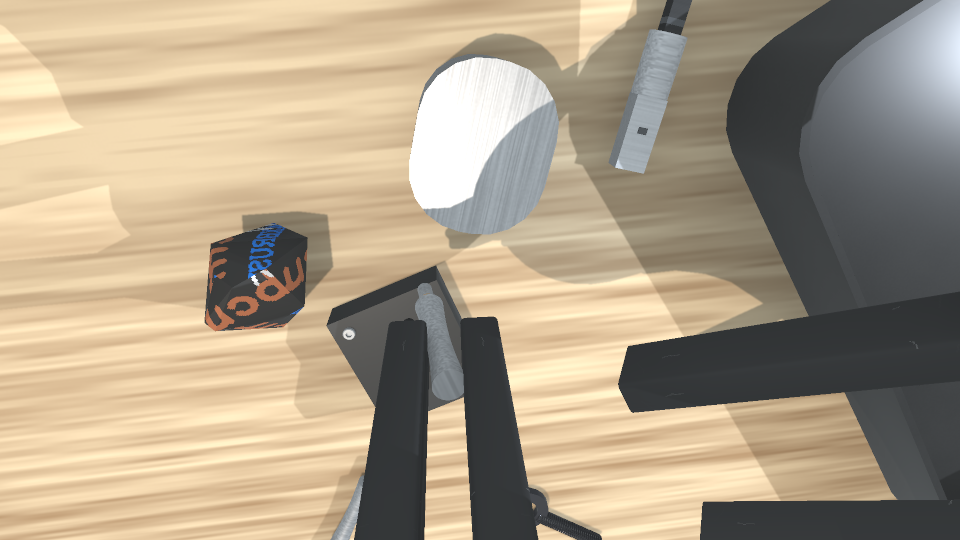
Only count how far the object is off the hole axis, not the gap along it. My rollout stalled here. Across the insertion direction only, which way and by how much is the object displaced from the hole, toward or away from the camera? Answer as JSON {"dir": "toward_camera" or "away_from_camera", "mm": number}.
{"dir": "toward_camera", "mm": 22.7}

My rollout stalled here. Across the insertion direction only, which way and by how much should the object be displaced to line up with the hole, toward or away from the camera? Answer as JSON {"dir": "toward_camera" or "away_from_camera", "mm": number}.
{"dir": "away_from_camera", "mm": 22.7}

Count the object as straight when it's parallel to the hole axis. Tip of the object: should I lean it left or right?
Right.

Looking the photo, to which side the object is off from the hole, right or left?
Right
